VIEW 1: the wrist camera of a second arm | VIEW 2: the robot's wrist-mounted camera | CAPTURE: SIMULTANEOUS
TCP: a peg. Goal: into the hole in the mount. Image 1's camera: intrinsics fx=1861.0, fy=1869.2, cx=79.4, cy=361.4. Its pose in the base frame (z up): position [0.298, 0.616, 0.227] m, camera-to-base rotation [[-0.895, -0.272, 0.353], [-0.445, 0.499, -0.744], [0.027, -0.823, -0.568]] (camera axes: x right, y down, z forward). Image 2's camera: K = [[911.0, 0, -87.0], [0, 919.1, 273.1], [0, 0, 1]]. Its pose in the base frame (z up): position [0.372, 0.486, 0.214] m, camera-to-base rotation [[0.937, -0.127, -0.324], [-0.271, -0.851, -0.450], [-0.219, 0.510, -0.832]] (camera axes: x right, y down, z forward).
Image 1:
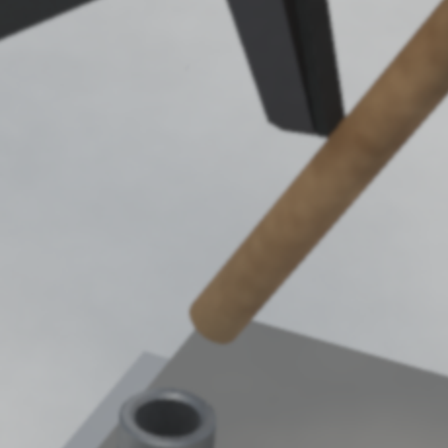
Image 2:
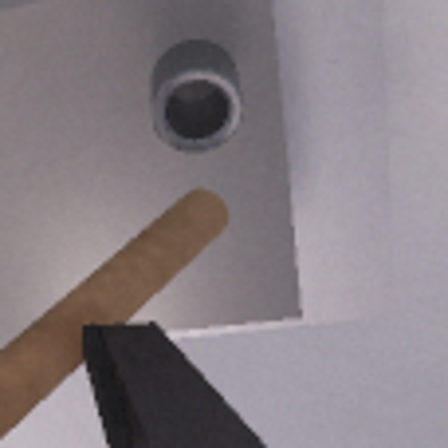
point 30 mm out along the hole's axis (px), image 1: (181, 211)
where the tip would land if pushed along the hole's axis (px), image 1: (209, 370)
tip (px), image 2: (204, 212)
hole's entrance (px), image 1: (167, 414)
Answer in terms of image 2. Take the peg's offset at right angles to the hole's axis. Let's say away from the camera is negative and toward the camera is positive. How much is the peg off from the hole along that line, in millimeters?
-12 mm
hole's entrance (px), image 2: (197, 112)
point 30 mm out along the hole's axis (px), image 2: (207, 208)
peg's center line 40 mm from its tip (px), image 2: (39, 359)
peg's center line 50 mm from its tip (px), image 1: (430, 65)
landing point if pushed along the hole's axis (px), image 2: (201, 188)
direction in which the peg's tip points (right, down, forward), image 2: [0.66, -0.46, 0.59]
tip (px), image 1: (213, 320)
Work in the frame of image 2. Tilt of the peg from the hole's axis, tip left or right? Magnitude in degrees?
right, 29 degrees
